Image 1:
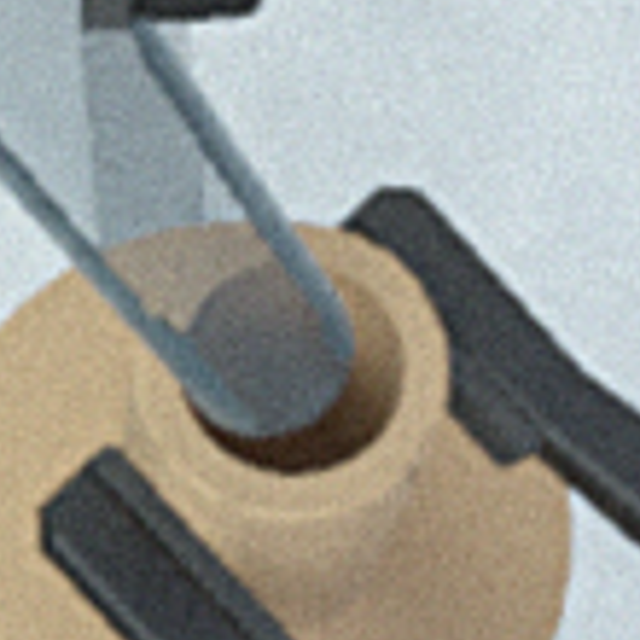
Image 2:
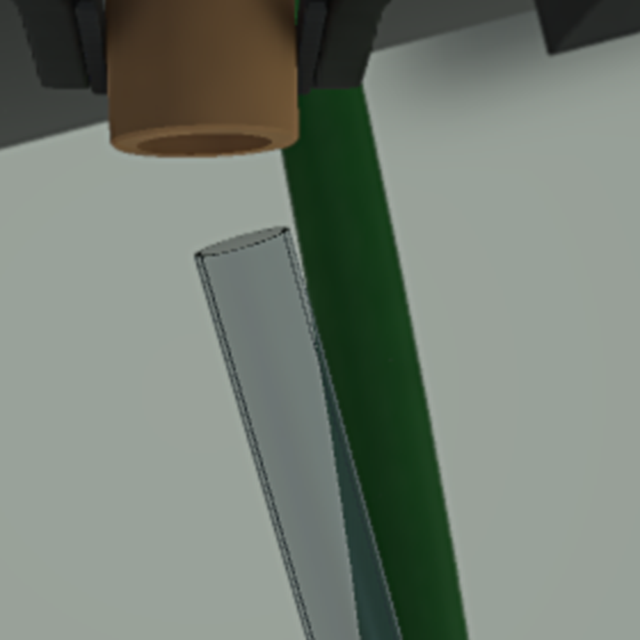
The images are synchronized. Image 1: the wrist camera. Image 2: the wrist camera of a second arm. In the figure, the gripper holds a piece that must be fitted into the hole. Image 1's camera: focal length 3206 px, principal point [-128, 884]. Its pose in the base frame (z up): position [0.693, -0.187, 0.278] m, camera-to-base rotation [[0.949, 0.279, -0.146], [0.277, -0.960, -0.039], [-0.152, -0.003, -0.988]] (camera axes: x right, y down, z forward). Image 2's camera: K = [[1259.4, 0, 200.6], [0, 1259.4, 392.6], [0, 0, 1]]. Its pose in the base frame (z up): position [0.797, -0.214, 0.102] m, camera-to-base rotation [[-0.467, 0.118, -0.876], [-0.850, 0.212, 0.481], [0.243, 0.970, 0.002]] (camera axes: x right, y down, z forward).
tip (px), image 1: [267, 349]
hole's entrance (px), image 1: [292, 367]
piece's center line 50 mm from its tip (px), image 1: [15, 23]
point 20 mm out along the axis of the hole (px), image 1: [328, 245]
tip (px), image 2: [241, 241]
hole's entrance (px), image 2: [204, 144]
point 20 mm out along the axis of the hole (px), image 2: [210, 338]
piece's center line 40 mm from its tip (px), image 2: [339, 587]
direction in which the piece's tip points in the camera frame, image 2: [-0.28, -0.93, -0.23]
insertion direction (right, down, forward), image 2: [-0.03, -1.00, -0.04]
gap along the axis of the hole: 10.1 mm
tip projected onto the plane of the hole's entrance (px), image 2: [238, 143]
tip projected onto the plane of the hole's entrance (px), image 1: [252, 406]
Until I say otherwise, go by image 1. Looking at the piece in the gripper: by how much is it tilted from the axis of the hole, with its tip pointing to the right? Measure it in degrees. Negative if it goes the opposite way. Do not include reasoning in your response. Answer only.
+16.8
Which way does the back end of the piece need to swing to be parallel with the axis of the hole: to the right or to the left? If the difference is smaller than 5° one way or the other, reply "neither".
right
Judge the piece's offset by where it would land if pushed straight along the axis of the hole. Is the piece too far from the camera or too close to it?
Too close to the camera, by 3.1 mm.
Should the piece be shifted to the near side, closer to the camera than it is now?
No
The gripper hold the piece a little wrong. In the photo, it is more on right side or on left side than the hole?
Left side
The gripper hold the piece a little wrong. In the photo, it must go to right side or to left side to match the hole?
Right side
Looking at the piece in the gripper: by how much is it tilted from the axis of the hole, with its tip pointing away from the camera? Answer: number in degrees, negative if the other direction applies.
+7.4
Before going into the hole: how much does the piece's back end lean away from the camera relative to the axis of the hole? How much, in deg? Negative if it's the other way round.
-7.4
